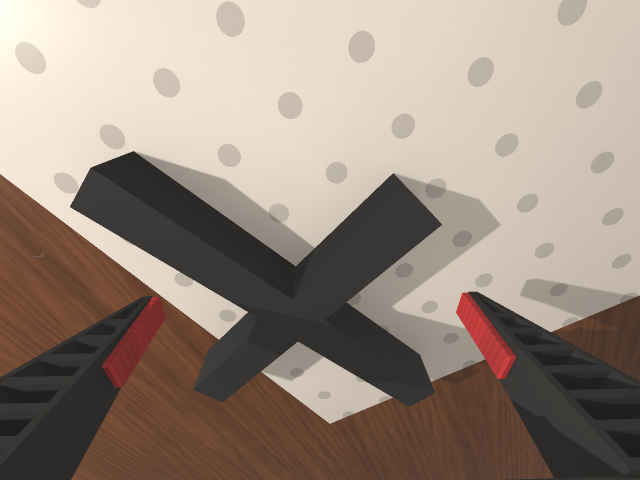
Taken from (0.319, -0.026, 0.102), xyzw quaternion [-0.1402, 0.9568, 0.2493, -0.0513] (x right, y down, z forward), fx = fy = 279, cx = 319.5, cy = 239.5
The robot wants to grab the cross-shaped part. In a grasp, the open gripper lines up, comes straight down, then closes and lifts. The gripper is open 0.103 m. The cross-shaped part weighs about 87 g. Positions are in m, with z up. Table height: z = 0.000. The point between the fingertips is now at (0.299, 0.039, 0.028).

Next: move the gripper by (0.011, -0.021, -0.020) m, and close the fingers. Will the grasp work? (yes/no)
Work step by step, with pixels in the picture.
Open fingertips: (159, 221) and (437, 219)
Their height above the table: 0.008 m
Way in: a finger hits the cross-shaped part at (134, 227).
Answer: no

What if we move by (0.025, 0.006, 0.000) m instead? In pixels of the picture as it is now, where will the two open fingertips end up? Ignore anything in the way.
(84, 305) and (385, 300)

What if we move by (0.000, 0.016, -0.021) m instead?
(184, 300) and (417, 296)

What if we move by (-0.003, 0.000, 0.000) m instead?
(172, 308) and (465, 303)

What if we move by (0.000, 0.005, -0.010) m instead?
(175, 296) and (439, 293)

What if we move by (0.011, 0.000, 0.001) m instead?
(126, 302) and (431, 297)

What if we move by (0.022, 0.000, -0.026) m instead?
(136, 252) and (384, 249)

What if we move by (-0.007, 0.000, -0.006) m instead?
(191, 299) and (467, 295)
